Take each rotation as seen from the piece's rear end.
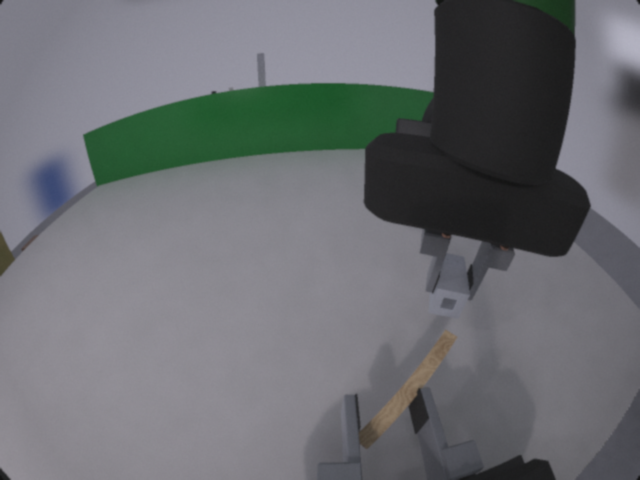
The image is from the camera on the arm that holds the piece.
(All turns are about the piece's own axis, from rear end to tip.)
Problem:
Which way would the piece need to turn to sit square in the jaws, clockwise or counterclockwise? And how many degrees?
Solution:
9.6° clockwise
